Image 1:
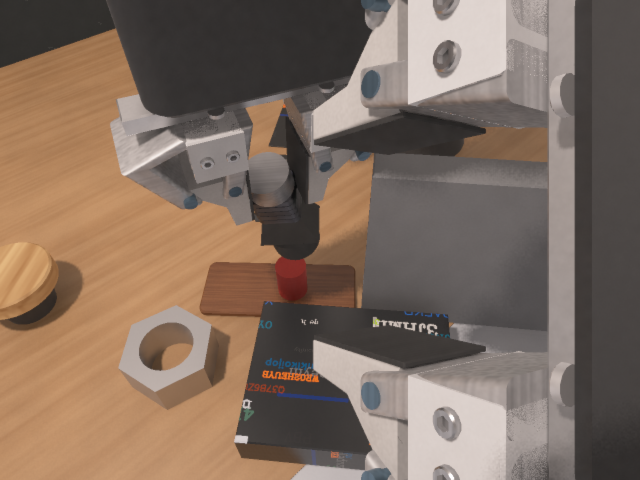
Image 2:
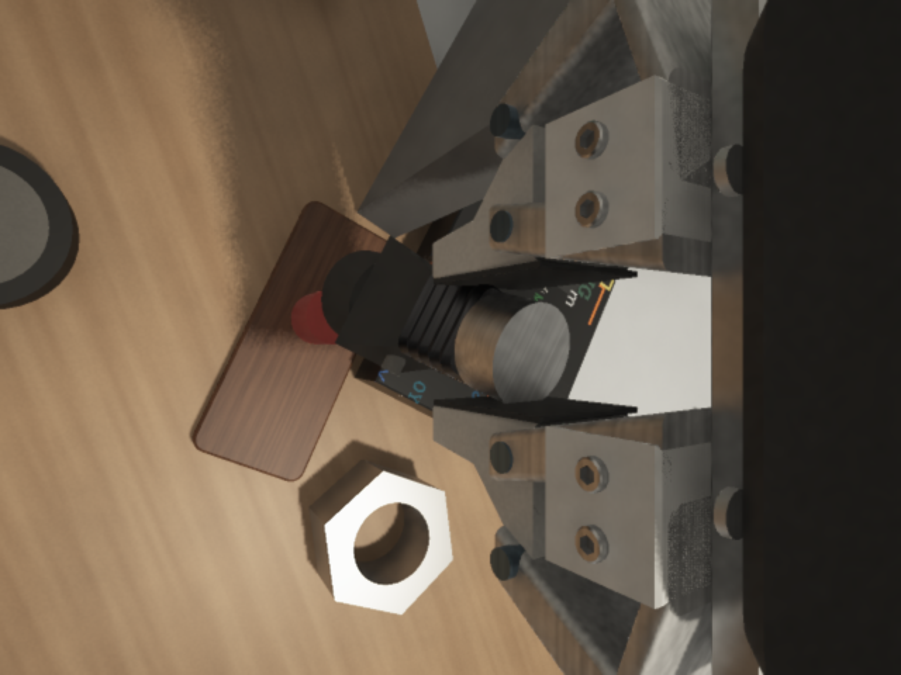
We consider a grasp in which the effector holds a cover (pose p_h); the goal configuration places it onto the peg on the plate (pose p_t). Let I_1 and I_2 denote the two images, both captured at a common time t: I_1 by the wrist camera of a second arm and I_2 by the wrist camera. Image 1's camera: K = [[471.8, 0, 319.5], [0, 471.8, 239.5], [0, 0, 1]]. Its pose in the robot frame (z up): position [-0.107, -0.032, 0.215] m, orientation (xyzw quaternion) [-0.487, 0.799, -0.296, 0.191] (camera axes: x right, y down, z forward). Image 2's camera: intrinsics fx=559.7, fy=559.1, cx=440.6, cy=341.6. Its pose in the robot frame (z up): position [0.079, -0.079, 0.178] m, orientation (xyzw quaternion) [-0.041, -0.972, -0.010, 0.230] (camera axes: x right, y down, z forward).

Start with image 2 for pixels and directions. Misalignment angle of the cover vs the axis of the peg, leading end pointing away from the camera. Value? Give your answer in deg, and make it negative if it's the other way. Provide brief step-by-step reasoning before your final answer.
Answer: Leading end at [363, 296]
50 mm back along its center line: [500, 344]
If it were straight, that would be at [458, 274]
The difference has a component of 35.7 px further from the camera
At about 4.95 px/mm, that's 35.7 / 4.95 = 7.2 mm
Its back end leans asin(7.2 / 50) = 8° that way, so its leading end points nearer to the camera
So: -8
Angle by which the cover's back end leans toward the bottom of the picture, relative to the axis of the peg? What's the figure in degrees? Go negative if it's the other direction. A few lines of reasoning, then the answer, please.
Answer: Leading end at [363, 296]
50 mm back along its center line: [500, 344]
If it were straight, that would be at [458, 274]
The difference has a component of 78.2 px toward the bottom of the picture
At about 5.72 px/mm, that's 78.2 / 5.72 = 13.7 mm
Its back end leans asin(13.7 / 50) = 16° that way, so its leading end points toward the top of the picture
So: +16
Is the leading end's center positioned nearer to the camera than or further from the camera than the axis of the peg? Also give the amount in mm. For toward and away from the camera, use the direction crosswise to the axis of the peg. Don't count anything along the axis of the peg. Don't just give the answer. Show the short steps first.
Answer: Image 2: leading end at [363, 296], peg at [334, 316]
Image 1: leading end at [296, 238], peg at [290, 265]
Let g be the gap along the axis, d the offset away from image 2's camera, and s the offset downward in image 2
s ≈ -3.8 mm
In image 2 it looks 7.6 mm out along the axis: 0.28 g + 0.96 d + 0.04 s = 7.6
In image 1 it looks 12.6 mm out along the axis: 0.62 g - 0.7 d - 0.36 s = 12.6
Solving: g = 20.5 mm, d = 2.1 mm
So: further, 2.1 mm
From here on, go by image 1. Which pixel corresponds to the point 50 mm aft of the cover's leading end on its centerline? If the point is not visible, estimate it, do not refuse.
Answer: [270, 184]
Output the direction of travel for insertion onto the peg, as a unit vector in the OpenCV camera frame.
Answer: [0.02, 0.66, 0.75]
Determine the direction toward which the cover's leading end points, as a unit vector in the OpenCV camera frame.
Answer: [0.16, 0.42, 0.89]
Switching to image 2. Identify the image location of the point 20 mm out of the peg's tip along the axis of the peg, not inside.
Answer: [357, 312]
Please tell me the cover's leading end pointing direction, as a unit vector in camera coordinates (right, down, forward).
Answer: [-0.60, -0.24, 0.76]
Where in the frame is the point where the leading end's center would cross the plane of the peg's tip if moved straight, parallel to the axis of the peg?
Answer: [339, 301]
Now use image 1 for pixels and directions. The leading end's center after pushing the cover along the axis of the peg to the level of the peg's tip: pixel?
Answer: [299, 265]
